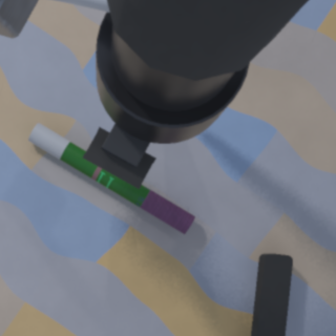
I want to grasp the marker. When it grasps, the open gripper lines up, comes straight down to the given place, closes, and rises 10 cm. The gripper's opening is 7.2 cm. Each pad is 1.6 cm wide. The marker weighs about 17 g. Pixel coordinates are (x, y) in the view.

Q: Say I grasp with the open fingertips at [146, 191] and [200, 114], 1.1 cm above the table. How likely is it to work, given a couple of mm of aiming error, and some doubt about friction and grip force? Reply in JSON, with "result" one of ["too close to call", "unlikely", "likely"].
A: {"result": "unlikely"}
